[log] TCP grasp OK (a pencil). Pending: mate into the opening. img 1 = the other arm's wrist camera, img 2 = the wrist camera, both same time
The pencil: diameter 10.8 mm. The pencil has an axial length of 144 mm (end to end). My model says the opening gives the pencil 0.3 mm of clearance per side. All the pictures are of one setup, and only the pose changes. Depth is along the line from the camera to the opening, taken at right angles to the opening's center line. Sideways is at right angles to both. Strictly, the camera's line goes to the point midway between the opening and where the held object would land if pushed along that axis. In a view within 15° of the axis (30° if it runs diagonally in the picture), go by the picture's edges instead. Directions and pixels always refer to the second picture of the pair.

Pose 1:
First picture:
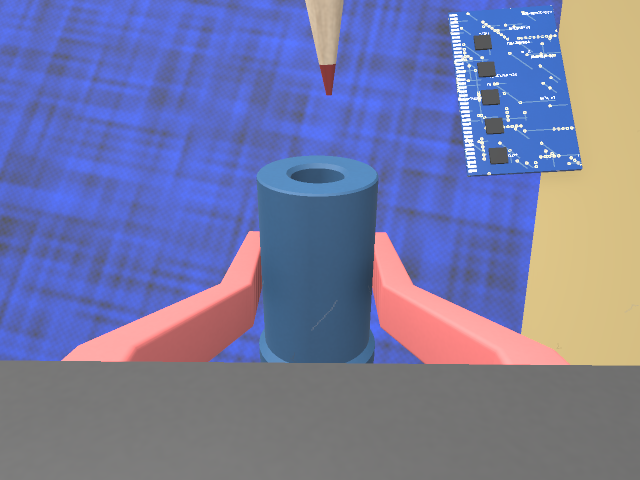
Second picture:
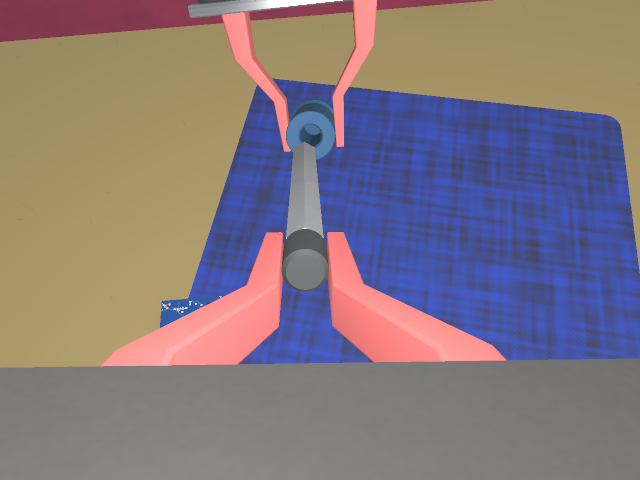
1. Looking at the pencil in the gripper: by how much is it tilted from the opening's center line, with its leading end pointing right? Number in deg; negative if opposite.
-3.6
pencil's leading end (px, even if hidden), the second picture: (304, 143)
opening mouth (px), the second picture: (310, 136)
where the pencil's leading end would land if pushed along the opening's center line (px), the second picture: (306, 137)
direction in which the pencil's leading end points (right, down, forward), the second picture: [-0.03, -0.38, 0.92]
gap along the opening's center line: 15.8 mm

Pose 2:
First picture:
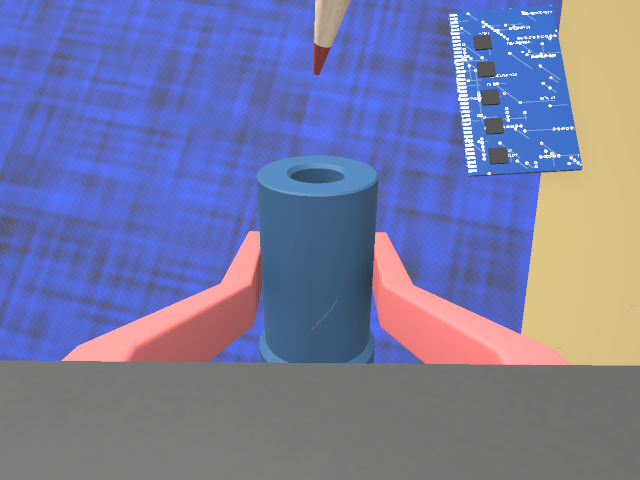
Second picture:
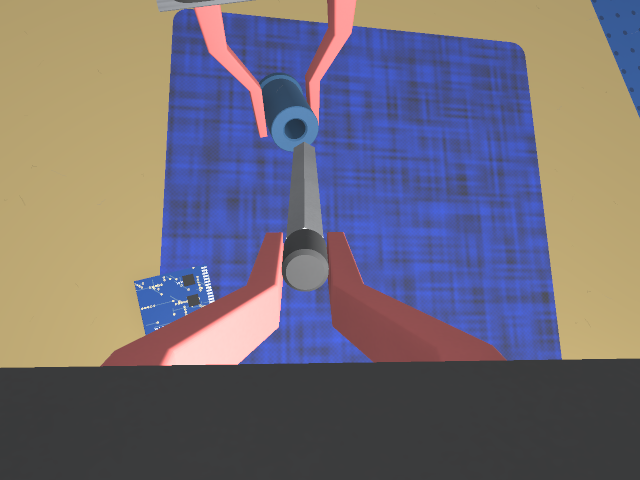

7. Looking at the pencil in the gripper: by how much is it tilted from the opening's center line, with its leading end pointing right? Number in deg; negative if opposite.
5.4
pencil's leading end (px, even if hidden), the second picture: (304, 143)
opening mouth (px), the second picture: (295, 129)
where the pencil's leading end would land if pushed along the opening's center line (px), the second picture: (295, 125)
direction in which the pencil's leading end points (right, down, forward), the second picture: [-0.03, -0.38, 0.92]
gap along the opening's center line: 20.1 mm

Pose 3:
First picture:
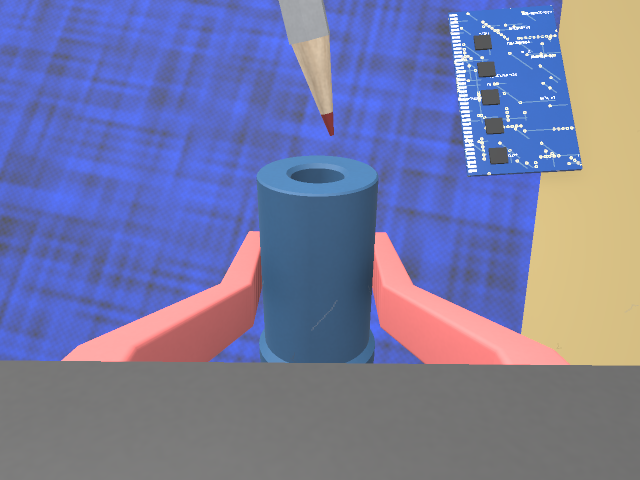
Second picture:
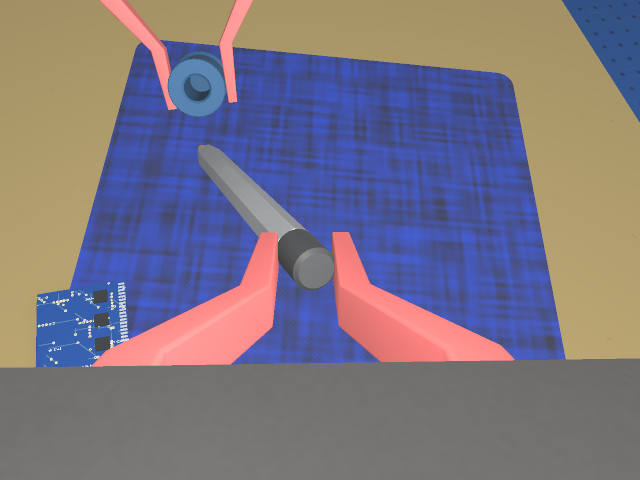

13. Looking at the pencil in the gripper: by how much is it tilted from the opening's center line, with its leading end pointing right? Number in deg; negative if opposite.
-13.6
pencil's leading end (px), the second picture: (199, 145)
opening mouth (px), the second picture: (196, 88)
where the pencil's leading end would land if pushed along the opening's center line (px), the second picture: (199, 145)
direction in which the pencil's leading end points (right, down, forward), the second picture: [-0.39, -0.36, 0.85]
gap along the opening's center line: 1.4 mm
